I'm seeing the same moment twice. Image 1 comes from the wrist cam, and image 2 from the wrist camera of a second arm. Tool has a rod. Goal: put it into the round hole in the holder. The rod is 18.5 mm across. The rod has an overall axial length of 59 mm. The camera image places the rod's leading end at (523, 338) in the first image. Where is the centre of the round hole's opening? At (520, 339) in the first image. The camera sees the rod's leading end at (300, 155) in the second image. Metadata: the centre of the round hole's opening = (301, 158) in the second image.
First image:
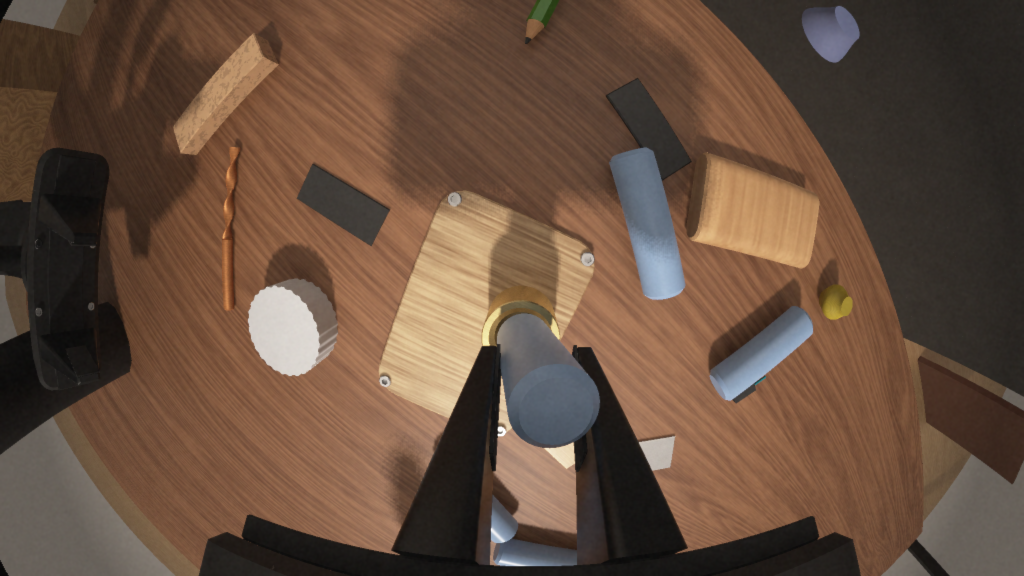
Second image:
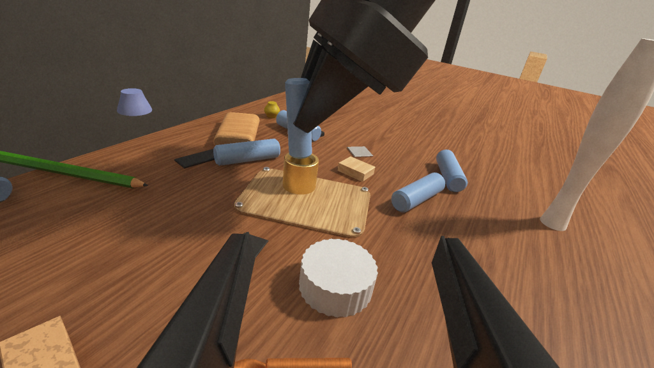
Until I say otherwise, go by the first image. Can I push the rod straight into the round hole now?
Not yet. Swing the rod's rear end 6° left and 6° to the far side, pivoting on its tip. Shift the rod 0.9 mm left and 0.9 mm to the far side. Then guide it straight in.
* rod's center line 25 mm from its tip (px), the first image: (532, 360)
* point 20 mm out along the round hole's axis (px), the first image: (520, 361)
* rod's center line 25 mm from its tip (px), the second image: (299, 125)
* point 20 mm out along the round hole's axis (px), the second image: (303, 135)
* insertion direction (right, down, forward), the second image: [-0.12, 0.85, 0.51]
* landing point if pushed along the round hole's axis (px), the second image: (300, 157)
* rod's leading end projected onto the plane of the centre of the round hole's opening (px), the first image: (523, 336)
